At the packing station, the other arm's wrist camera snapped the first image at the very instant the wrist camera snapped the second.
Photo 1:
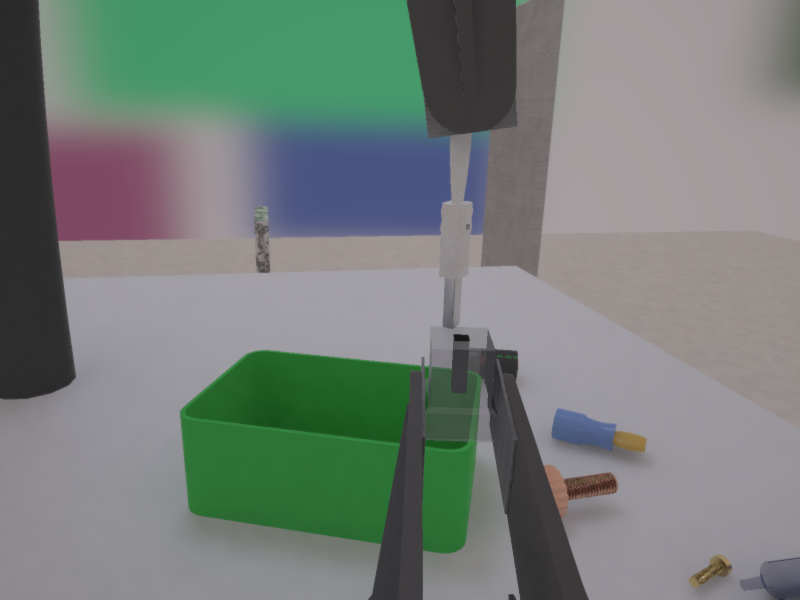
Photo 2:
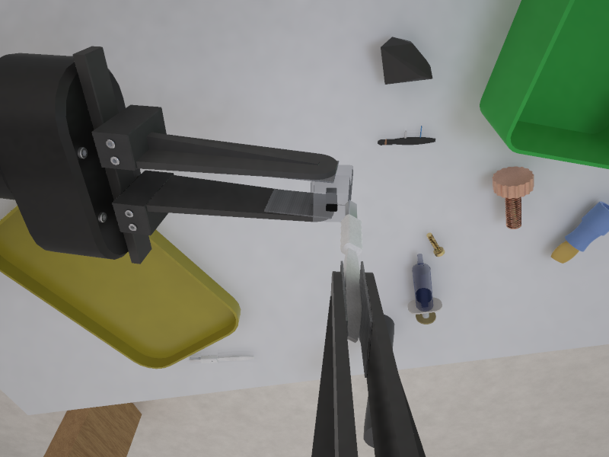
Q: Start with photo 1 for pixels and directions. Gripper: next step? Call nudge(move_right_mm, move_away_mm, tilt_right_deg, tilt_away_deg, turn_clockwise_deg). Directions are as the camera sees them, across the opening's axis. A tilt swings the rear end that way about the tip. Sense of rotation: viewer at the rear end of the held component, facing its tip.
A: nudge(2.8, -8.0, 0, 3, -31)

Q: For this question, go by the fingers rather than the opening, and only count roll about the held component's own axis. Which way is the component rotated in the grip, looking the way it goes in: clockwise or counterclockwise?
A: clockwise

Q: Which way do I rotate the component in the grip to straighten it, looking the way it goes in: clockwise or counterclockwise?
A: counterclockwise
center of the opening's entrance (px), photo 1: [461, 337]
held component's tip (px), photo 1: [450, 325]
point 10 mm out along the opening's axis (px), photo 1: [463, 299]
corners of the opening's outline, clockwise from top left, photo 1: [453, 334], [468, 334], [469, 341], [454, 341]
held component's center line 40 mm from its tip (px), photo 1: [459, 169]
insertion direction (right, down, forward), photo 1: [-0.02, 0.96, 0.29]
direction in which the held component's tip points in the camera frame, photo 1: [-0.02, 0.94, 0.34]
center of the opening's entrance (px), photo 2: [331, 207]
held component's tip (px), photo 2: [351, 204]
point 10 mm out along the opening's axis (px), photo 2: [332, 220]
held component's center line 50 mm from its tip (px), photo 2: [351, 283]
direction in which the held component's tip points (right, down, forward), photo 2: [0.08, -0.58, 0.81]
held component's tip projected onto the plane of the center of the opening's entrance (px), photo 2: [351, 203]
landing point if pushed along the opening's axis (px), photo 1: [450, 326]

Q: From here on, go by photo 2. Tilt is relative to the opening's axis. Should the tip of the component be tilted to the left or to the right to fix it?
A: The tip should be tilted to the left.

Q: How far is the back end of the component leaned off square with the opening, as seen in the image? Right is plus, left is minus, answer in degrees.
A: -3°
